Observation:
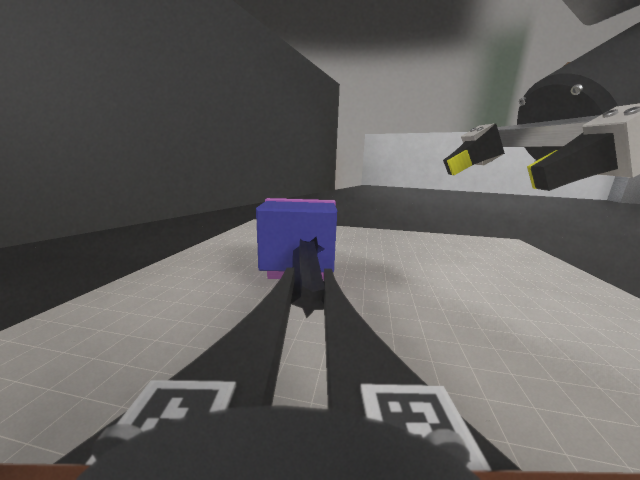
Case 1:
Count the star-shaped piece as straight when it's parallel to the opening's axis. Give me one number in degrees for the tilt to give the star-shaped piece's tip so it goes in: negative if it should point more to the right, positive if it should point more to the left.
-4.7°
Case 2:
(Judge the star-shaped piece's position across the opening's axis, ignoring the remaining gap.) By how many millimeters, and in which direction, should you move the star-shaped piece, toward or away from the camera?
1.3 mm away from the camera
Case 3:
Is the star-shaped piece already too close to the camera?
Yes
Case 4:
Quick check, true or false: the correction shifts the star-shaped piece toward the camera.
False
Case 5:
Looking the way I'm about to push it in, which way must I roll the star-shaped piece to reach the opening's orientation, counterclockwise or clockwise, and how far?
Counterclockwise, 28.4°.
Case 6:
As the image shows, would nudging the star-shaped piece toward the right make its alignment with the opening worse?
No
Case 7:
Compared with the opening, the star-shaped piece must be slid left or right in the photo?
Right
